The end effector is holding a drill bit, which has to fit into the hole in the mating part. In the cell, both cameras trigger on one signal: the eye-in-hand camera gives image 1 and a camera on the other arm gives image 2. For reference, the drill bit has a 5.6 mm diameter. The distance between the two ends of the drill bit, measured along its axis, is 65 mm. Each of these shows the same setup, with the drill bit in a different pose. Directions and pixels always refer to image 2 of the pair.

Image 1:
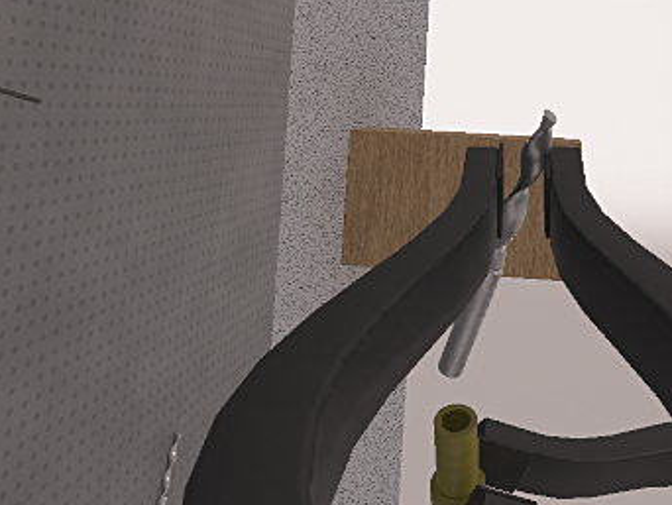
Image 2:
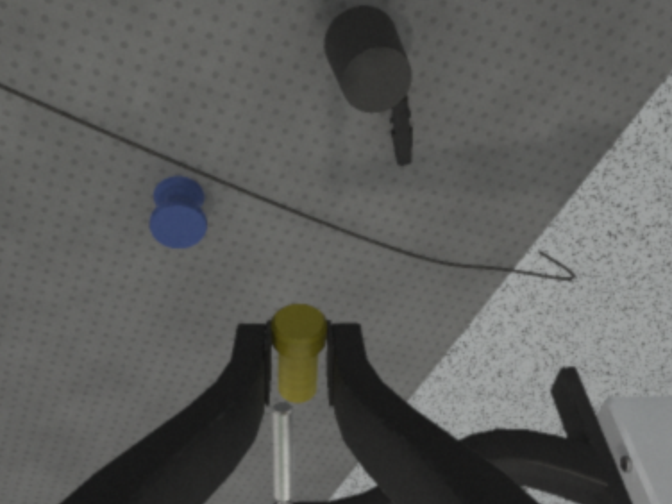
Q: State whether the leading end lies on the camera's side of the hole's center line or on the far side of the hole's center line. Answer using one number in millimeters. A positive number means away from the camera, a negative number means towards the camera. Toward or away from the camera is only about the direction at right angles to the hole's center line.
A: +1.3
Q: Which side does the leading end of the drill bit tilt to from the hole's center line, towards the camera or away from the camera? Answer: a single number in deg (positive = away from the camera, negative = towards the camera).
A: +19
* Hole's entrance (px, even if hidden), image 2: (297, 386)

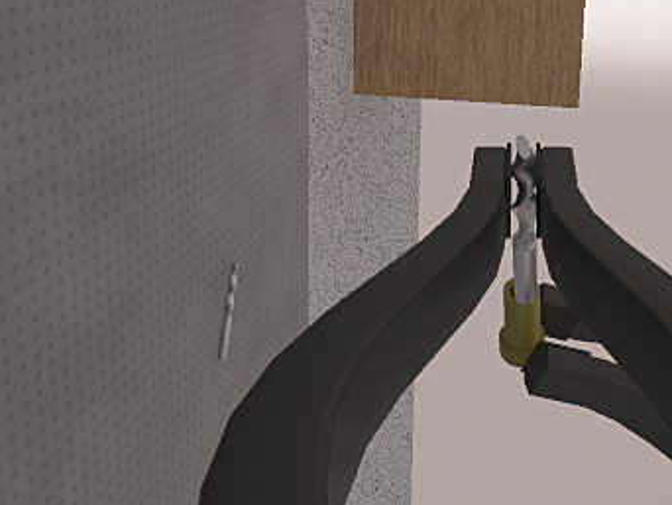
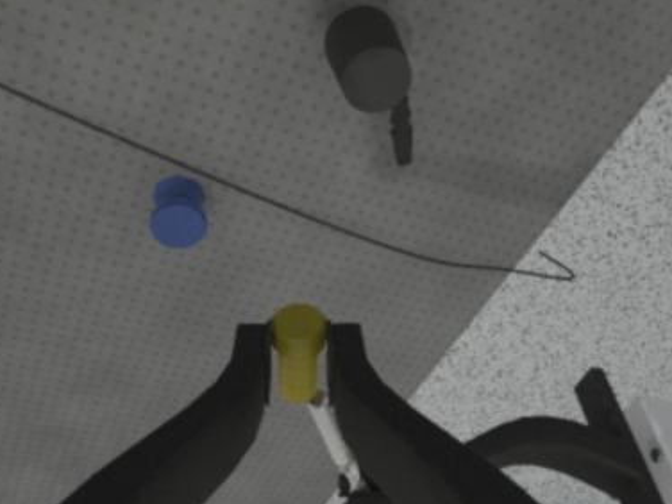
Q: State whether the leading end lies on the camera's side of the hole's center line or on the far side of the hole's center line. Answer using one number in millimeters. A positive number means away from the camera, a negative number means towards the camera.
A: -0.6
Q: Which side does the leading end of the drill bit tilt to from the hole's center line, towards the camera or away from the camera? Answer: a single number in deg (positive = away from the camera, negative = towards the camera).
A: -2
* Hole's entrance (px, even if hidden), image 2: (297, 386)

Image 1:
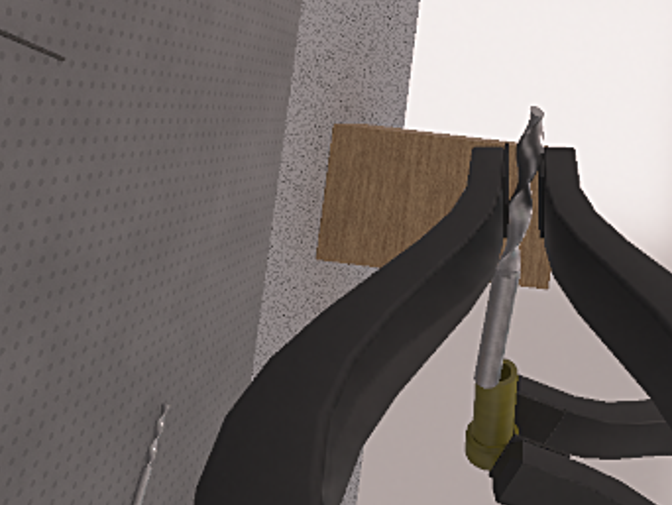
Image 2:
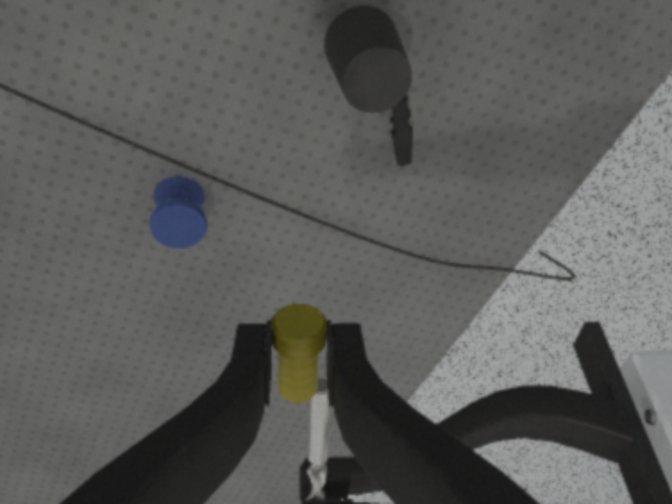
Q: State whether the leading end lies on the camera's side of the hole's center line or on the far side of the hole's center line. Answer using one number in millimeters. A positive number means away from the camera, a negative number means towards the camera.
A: +2.8
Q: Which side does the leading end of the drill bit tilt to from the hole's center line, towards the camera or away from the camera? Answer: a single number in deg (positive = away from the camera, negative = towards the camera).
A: +6
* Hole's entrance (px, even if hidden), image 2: (297, 386)

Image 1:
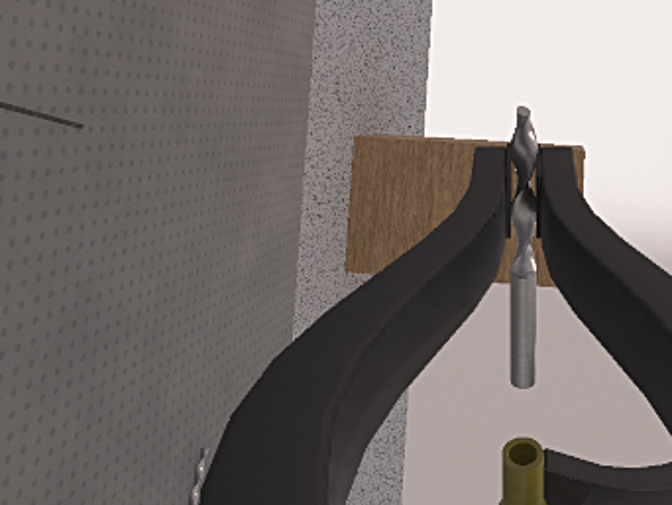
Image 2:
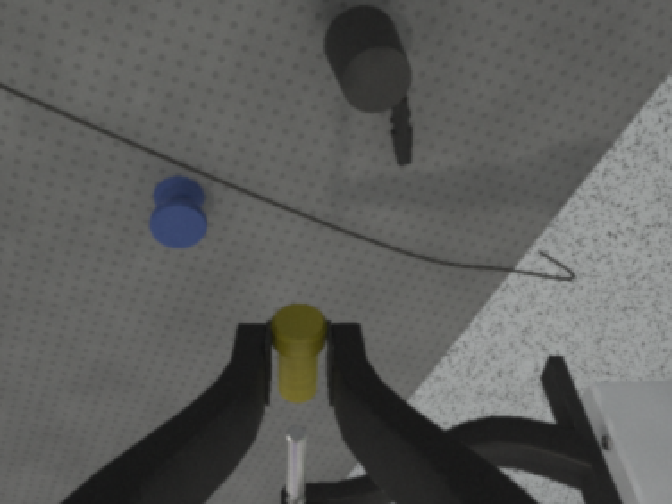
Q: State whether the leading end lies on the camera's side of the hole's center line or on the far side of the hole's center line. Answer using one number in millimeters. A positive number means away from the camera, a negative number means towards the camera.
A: 0.0
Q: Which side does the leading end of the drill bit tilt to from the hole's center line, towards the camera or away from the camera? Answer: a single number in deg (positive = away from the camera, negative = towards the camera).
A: 0
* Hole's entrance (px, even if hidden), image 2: (297, 386)
